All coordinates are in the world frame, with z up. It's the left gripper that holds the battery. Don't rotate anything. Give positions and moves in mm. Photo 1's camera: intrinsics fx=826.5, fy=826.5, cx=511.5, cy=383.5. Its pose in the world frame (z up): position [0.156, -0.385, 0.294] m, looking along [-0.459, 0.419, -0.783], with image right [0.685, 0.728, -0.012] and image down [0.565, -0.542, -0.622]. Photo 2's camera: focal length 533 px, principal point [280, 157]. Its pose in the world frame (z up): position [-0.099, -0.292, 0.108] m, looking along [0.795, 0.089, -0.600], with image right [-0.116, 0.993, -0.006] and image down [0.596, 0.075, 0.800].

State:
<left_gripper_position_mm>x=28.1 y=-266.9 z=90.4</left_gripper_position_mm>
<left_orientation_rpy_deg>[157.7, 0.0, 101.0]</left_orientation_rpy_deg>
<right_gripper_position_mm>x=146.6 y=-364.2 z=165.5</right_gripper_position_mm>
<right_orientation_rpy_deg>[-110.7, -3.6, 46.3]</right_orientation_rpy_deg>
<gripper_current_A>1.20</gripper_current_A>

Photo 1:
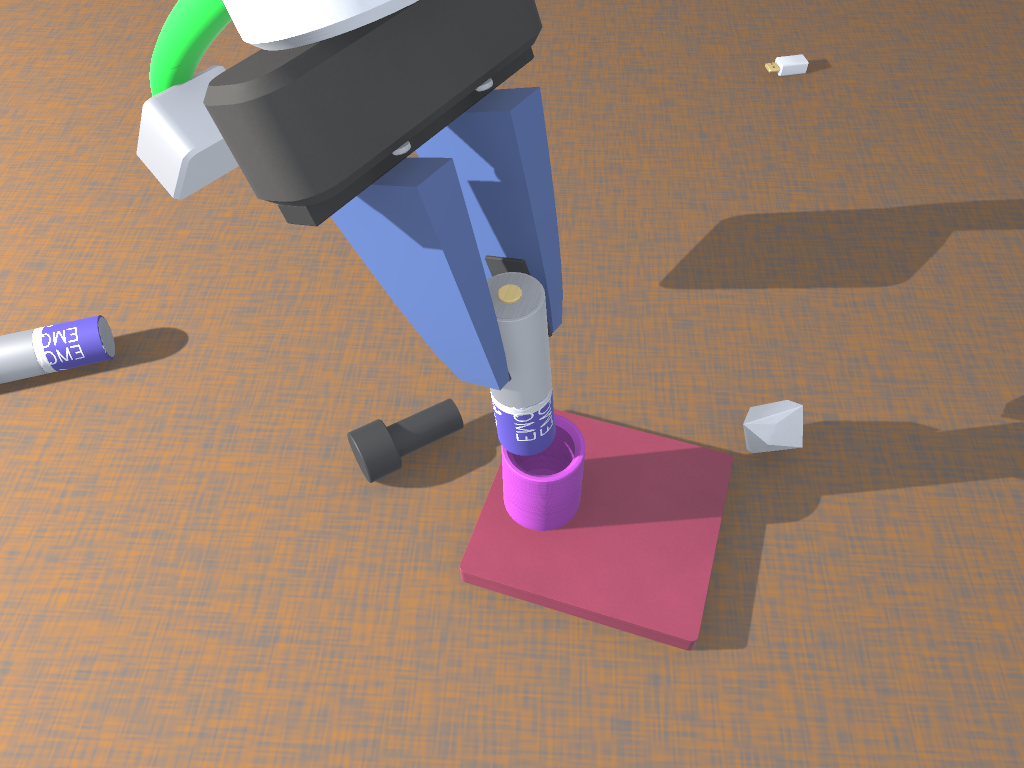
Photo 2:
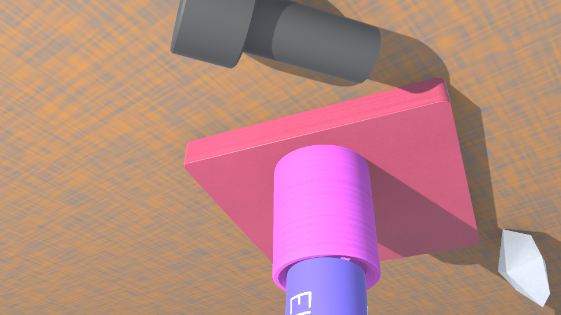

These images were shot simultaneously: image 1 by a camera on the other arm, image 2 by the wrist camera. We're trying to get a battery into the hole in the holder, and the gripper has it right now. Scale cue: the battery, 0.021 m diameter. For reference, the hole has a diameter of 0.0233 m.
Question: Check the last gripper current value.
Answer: 1.20 A
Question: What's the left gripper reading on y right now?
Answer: -266.9 mm
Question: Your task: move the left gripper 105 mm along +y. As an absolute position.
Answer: x=28.1 y=-161.9 z=90.4
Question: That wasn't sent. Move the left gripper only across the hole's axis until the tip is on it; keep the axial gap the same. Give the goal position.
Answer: x=35.2 y=-265.3 z=90.4
